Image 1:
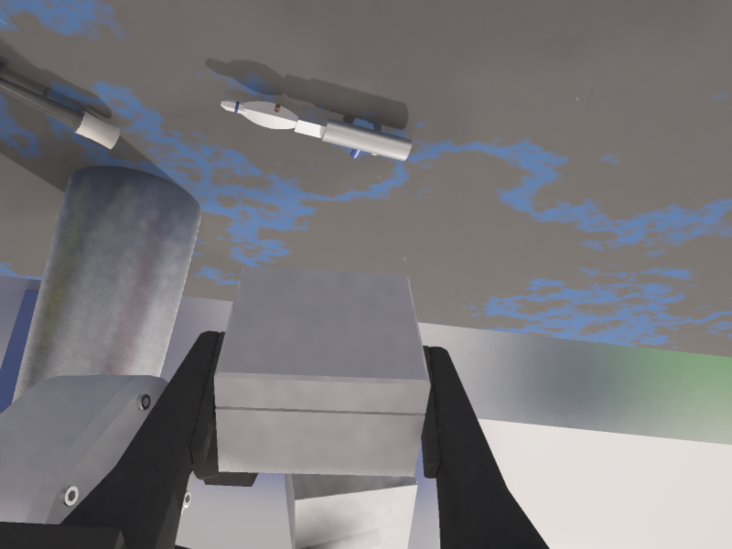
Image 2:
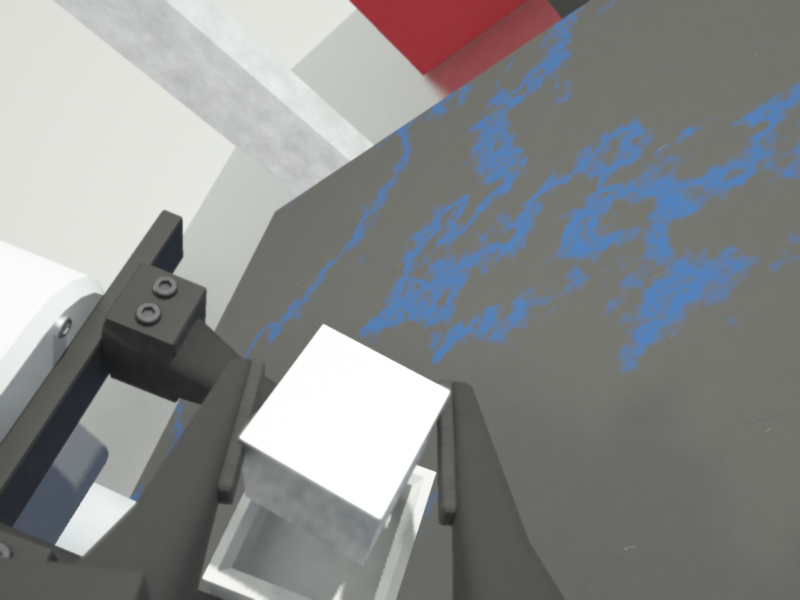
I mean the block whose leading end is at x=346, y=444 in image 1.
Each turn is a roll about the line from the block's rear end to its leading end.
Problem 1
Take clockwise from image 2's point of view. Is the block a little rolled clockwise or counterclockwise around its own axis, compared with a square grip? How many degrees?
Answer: clockwise, 24°
